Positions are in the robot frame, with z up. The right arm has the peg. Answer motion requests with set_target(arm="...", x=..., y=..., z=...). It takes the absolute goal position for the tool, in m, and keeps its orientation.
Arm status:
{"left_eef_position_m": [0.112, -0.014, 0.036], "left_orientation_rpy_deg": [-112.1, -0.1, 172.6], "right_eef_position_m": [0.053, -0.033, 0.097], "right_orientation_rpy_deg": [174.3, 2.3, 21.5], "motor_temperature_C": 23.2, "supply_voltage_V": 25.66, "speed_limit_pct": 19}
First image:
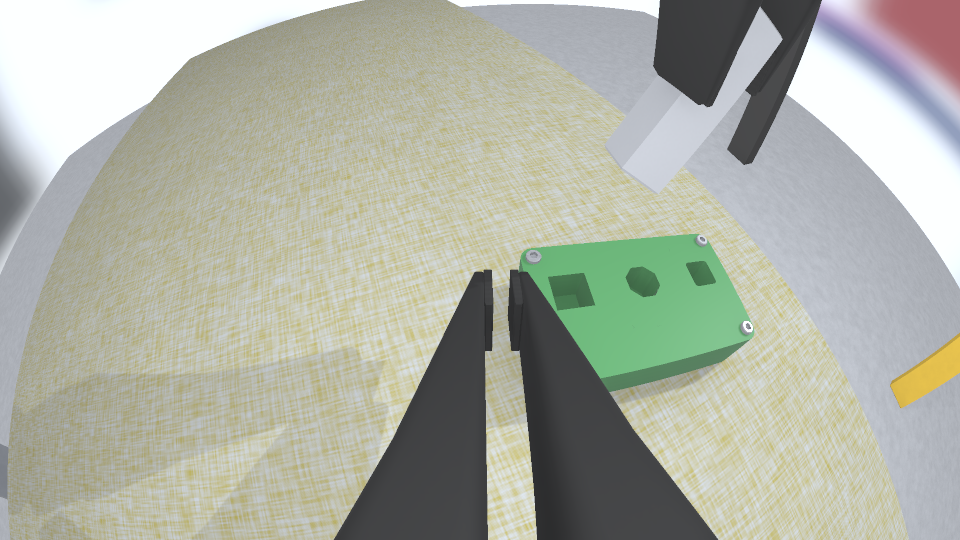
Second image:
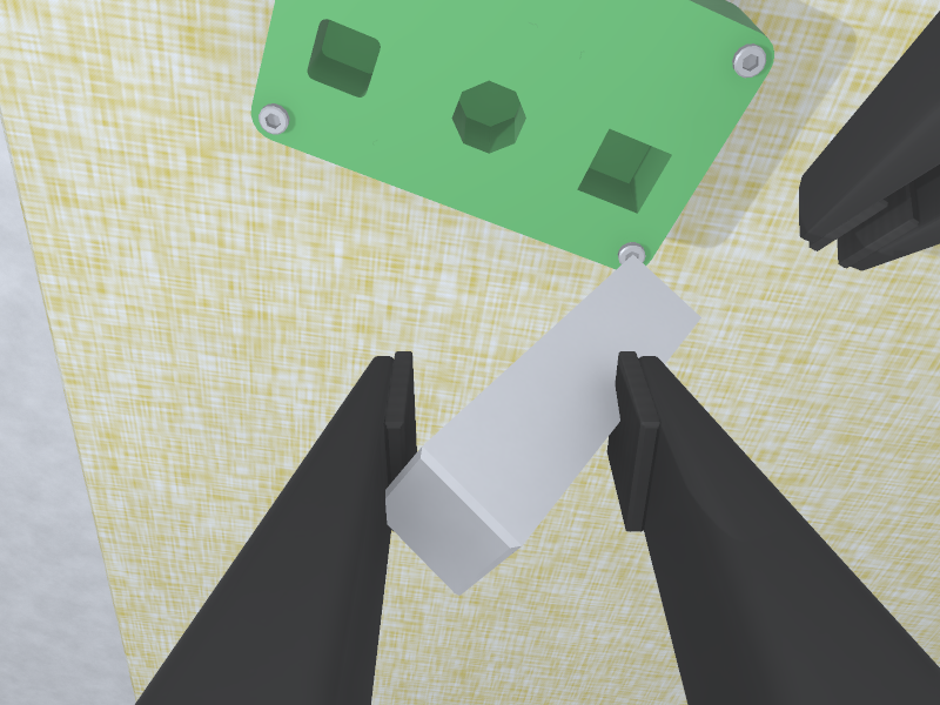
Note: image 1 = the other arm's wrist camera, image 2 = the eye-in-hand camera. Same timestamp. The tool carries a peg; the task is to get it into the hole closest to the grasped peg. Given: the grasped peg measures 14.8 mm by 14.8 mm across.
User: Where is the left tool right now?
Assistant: [0.112, -0.014, 0.036]
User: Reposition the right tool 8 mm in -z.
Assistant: set_target(arm="right", x=0.053, y=-0.033, z=0.089)
